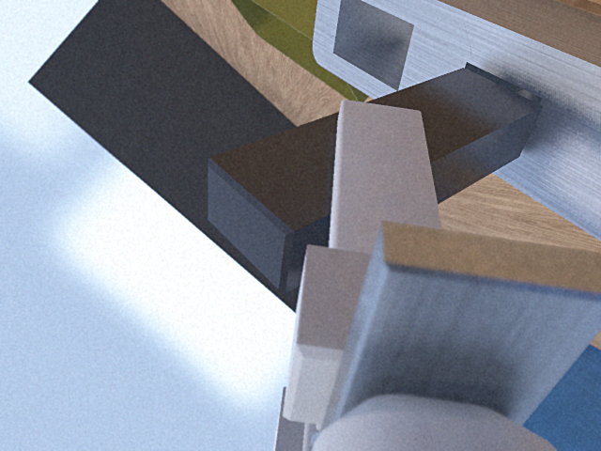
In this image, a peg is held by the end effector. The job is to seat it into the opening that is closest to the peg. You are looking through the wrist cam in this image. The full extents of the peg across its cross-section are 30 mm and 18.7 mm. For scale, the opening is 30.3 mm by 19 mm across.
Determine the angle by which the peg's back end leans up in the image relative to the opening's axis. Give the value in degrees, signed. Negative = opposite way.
-4
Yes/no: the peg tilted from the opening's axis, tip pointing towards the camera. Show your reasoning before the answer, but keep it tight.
Tip at (493, 110)
50 mm back along its center line: (397, 155)
If it were straight, that would be at (386, 145)
The difference has a component of 7.2 px towards the camera
At about 2.44 px/mm, that's 7.2 / 2.44 = 3.0 mm
Its back end leans asin(3.0 / 50) = 3° that way, so its tip points away from the camera
=> No
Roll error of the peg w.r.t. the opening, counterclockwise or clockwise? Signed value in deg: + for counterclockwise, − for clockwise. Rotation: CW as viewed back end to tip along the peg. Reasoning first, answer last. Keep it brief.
Across its tip, its midline runs from (459, 93) to (529, 130)
Matched to the opening, that would run from (459, 94) to (530, 128)
So it's rolled about 2° clockwise
=> -2
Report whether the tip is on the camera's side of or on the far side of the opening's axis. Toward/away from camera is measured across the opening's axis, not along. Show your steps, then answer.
Tip at (493, 110), opening at (492, 105)
Gap along the axis ≈ 2.5 mm
Pushed straight in, it lands at (497, 109)
Its miss has a component of 3.8 px towards the camera
Scale that way ≈ 2.6 px/mm
Offset = 3.8 / 2.6 = 1.5 mm
=> Camera's side
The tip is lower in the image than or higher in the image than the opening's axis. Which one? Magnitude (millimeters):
Lower, 1.8 mm
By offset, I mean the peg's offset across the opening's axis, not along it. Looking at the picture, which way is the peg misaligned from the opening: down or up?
Down
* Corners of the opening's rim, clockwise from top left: (466, 61), (542, 98), (519, 150), (450, 111)
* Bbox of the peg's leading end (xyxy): [452, 71, 540, 151]
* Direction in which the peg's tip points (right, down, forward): [0.75, -0.37, 0.55]
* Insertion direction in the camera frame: [0.80, -0.31, 0.51]
